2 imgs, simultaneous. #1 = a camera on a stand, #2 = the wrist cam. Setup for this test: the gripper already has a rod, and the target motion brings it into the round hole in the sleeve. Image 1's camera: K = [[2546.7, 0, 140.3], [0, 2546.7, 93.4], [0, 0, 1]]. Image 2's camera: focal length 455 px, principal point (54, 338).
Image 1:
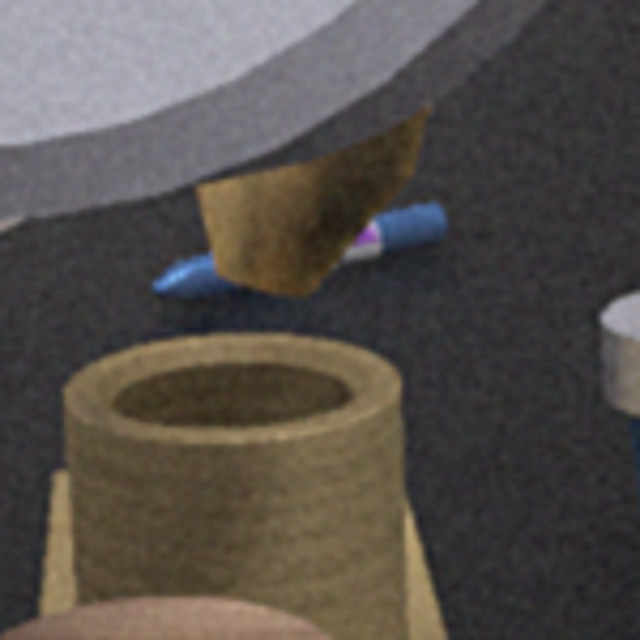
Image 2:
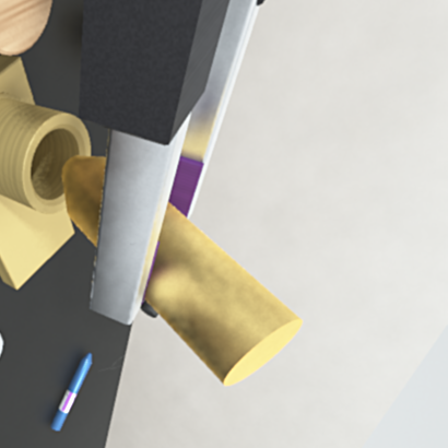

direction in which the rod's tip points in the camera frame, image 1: [-0.23, 0.97, 0.05]
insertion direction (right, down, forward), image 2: [-0.71, -0.45, 0.54]
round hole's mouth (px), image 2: (59, 166)

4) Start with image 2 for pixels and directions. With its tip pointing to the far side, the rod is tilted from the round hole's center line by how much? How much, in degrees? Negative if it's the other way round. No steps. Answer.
+5

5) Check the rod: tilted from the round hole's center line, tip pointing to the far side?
yes
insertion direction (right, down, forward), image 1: [0.05, 0.98, 0.20]

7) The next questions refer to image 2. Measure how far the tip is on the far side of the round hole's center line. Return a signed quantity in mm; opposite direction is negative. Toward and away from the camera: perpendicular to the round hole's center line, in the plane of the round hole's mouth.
-7.1

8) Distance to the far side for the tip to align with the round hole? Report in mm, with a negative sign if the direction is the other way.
+7.1
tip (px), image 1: (262, 284)
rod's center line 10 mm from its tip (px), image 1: (283, 200)

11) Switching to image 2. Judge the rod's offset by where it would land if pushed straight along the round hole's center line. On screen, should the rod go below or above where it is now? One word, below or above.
below

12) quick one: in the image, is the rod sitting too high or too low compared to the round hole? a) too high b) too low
a

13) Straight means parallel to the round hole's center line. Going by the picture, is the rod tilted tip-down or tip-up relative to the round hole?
tip-up

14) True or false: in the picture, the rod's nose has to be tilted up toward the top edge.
False
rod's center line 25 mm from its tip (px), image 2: (111, 205)
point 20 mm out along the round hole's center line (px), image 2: (95, 179)
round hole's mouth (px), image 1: (231, 383)
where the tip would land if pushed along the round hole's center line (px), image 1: (267, 397)
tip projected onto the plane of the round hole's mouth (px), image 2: (49, 160)
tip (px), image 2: (73, 168)
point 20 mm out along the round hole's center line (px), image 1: (224, 220)

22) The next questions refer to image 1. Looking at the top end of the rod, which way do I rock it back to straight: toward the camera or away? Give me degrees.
Toward the camera, 9°

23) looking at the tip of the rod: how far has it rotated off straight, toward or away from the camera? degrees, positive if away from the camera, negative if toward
-9°
